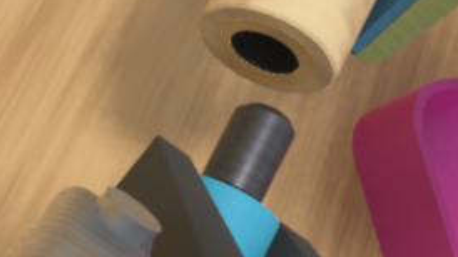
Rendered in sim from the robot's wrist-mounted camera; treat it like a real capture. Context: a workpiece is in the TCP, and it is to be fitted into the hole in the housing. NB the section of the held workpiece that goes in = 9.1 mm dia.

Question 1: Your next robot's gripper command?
Tilt the workpiece's rear end 2° to the near side, pivoting on its tip. Shift the workpiece 4.4 mm left and 7.1 mm to the near side. Then slide it straight in.
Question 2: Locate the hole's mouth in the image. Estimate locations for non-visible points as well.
[264, 52]
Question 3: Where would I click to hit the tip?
[268, 114]
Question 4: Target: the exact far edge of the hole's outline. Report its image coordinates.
[256, 68]
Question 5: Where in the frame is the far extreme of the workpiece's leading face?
[264, 121]
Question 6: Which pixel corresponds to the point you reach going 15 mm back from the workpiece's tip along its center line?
[221, 207]
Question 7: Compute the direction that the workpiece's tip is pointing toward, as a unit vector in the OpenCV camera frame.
[0.48, -0.86, 0.17]
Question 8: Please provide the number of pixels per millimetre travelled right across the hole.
7.6
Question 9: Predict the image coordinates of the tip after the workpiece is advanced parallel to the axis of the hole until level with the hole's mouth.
[282, 88]
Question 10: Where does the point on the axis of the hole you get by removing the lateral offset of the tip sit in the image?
[249, 80]
